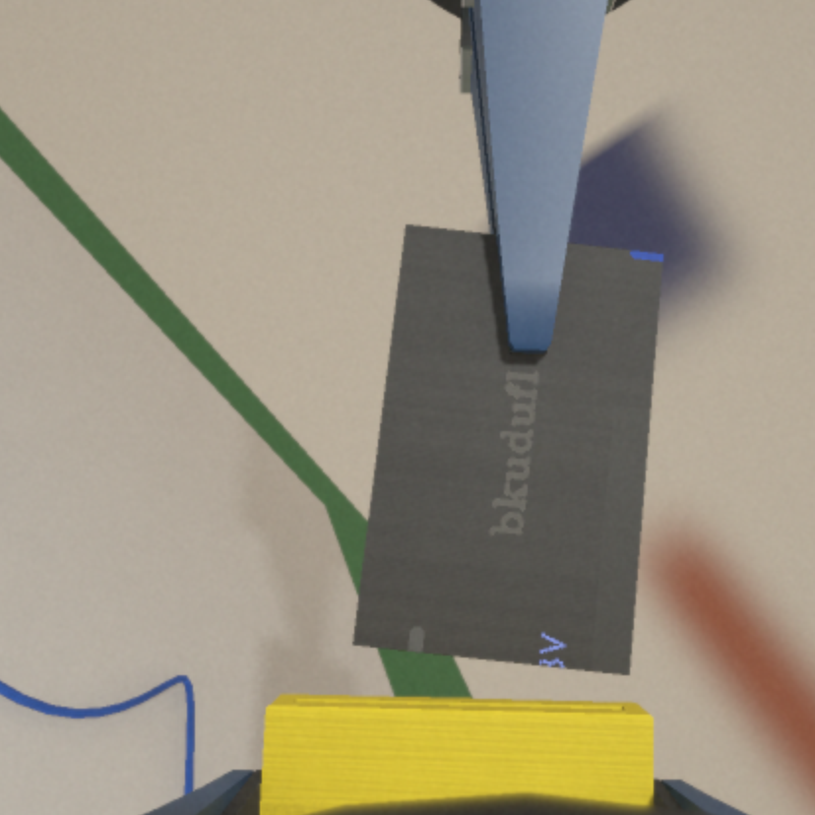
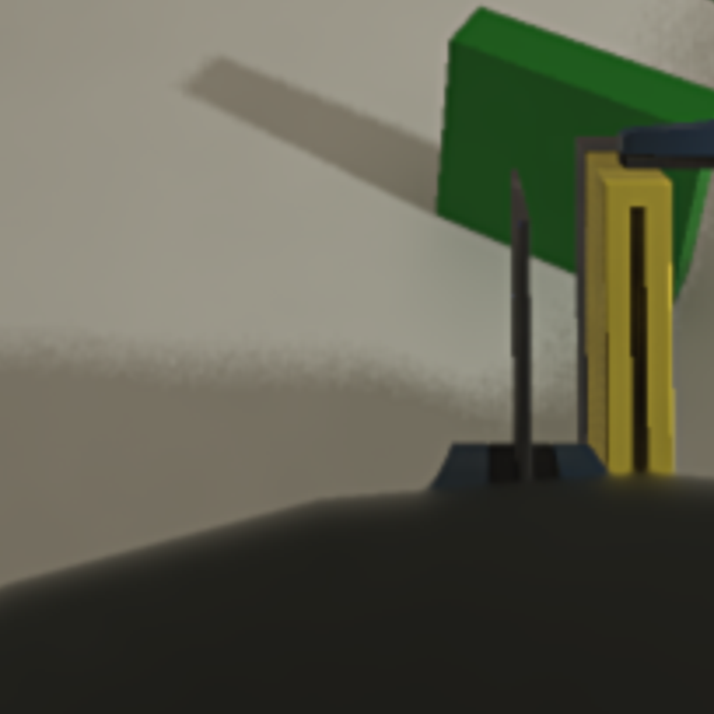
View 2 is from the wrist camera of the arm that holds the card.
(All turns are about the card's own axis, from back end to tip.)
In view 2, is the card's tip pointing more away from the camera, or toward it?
away
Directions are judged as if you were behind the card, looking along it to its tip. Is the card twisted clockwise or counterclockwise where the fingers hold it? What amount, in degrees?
0°
